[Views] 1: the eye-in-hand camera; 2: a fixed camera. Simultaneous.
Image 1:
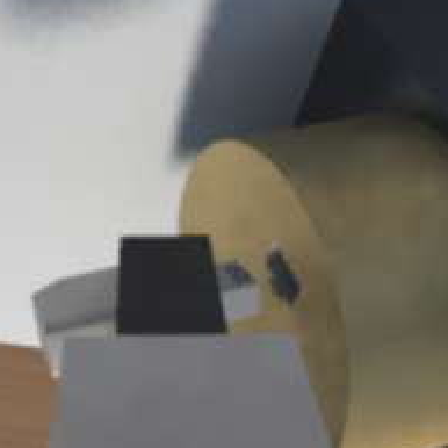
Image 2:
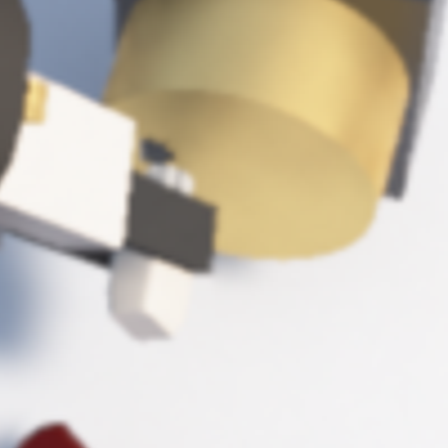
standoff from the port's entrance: 4.5 mm
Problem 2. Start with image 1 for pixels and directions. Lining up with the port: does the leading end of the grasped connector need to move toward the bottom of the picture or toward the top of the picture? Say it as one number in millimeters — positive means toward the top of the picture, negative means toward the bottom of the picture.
0.8
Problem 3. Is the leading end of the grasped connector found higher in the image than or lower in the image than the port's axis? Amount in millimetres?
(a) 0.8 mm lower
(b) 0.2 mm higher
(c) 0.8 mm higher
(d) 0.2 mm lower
a
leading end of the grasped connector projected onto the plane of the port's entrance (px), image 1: (269, 281)
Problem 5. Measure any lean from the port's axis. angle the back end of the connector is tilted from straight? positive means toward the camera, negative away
-6.3°
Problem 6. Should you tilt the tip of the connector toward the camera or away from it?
away
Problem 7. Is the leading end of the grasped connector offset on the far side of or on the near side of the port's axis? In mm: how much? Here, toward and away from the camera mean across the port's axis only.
far side, 6.0 mm
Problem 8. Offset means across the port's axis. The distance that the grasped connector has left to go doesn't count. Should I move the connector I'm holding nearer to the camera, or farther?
I should move it nearer.
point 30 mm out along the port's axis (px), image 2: (121, 252)
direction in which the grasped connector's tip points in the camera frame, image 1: [0.97, -0.23, 0.13]
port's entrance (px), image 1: (282, 274)
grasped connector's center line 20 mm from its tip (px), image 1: (152, 308)
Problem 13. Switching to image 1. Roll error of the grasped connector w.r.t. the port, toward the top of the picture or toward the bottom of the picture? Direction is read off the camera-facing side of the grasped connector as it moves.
up
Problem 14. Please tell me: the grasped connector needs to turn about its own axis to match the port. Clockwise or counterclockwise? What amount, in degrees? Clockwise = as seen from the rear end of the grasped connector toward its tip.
clockwise, 27.7°
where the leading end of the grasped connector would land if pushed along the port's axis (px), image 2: (174, 162)
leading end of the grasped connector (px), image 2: (169, 177)
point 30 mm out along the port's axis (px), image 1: (137, 306)
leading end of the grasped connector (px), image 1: (249, 285)
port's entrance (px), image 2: (152, 152)
